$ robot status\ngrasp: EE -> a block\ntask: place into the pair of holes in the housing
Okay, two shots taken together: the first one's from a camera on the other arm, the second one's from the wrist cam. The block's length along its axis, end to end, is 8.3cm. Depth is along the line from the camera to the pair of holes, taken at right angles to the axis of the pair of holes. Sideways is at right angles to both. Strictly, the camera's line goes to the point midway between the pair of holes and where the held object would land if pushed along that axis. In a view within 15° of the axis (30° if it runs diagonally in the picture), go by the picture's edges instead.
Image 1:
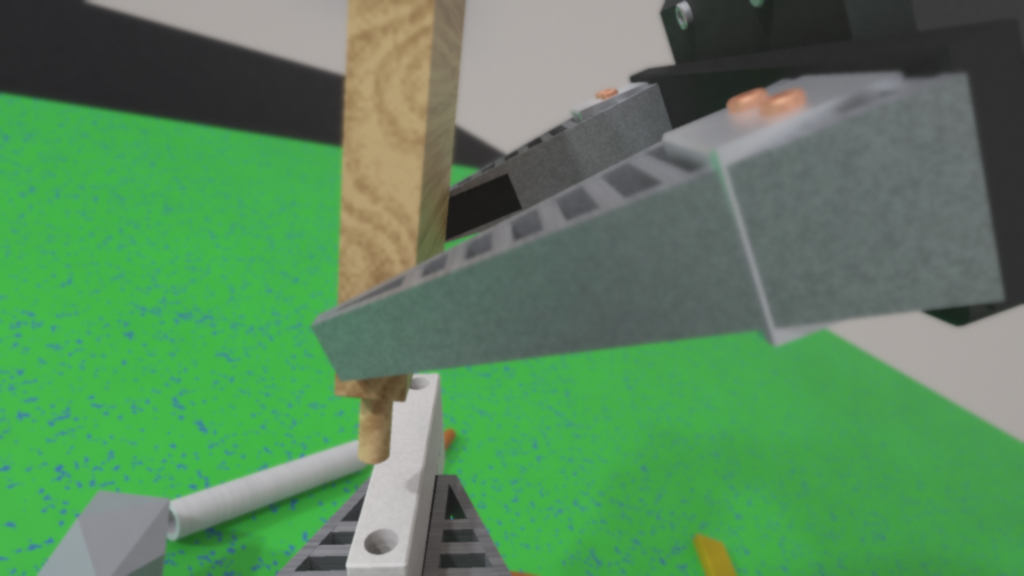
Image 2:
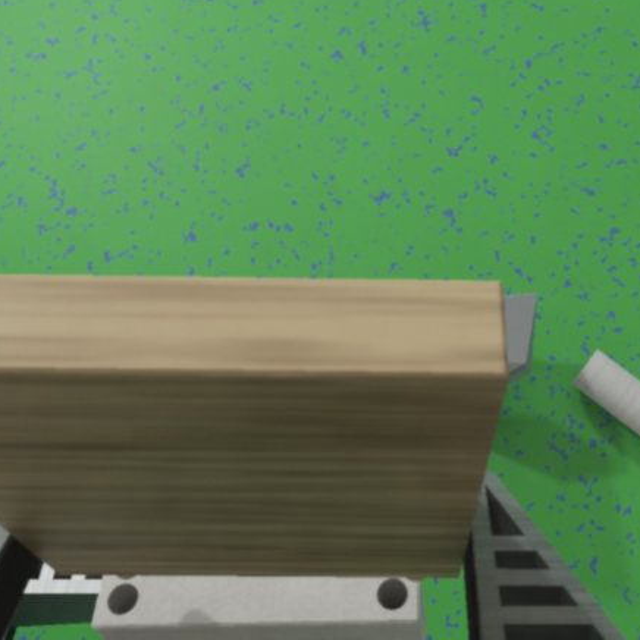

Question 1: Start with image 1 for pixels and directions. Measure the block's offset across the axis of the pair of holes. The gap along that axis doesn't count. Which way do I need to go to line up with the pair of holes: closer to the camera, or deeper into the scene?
Closer to the camera.
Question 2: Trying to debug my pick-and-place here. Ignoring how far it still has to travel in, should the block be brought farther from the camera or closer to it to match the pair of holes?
Closer
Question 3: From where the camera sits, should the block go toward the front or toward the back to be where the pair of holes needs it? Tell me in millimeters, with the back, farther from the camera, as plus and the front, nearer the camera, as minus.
-4.6 mm
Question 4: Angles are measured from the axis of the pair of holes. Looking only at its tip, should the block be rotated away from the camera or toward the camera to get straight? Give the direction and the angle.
Away from the camera, 3°
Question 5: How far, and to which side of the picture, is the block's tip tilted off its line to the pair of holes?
8° to the left
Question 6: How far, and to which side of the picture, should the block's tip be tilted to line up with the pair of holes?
8° to the right
